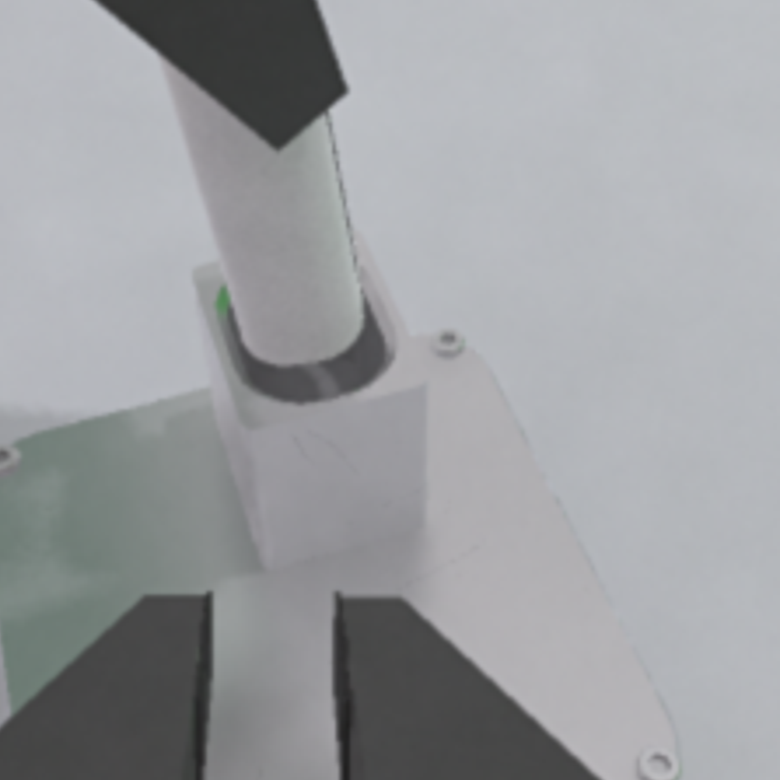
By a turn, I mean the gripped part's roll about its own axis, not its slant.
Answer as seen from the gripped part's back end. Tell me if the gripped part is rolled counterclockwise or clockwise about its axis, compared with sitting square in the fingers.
Clockwise

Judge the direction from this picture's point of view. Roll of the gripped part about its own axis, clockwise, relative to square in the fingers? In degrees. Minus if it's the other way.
27.0
